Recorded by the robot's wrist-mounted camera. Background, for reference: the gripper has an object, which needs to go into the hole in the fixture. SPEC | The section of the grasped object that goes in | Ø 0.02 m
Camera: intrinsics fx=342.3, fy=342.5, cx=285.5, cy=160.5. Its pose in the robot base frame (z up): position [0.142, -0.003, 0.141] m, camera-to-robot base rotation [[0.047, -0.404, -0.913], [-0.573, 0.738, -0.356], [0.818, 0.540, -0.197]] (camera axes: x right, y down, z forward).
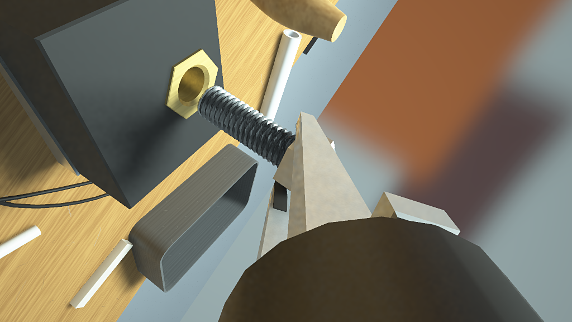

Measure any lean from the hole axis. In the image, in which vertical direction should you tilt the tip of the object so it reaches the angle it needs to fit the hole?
Down
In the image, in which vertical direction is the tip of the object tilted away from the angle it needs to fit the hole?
Up
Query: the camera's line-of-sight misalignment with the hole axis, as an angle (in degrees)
53 deg
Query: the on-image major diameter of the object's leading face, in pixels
33 px
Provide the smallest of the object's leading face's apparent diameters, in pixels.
18 px
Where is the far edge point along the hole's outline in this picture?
x=204, y=91
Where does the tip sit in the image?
x=209, y=100
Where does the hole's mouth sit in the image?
x=194, y=86
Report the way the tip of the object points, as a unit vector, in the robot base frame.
[-0.06, -0.03, -1.00]
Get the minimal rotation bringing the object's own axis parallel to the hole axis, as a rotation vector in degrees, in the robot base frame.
[3, 5, 0]
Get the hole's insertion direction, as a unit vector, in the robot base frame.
[-0.14, 0.03, -0.99]
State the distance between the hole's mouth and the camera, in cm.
20.0 cm
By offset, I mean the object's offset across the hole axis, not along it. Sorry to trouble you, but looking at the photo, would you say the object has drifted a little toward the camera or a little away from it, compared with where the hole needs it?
away
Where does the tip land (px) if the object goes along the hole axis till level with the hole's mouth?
x=195, y=93
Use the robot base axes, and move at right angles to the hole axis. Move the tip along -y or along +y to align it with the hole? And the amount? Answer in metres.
-y, 0.0014 m
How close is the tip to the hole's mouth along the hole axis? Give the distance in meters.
0.0100 m
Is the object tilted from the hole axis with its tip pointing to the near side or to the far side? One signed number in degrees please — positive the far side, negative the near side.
-3
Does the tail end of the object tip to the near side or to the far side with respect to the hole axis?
far side
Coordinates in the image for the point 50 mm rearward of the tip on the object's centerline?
x=281, y=147
